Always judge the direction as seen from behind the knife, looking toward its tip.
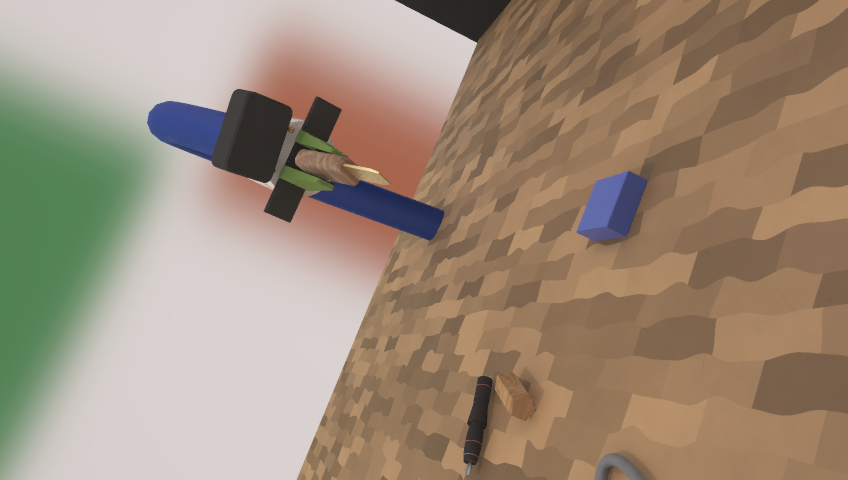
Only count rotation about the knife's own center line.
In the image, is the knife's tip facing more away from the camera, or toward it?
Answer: Toward
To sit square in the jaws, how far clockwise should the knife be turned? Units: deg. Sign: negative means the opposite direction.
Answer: +12.3
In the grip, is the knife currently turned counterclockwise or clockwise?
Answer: Counterclockwise
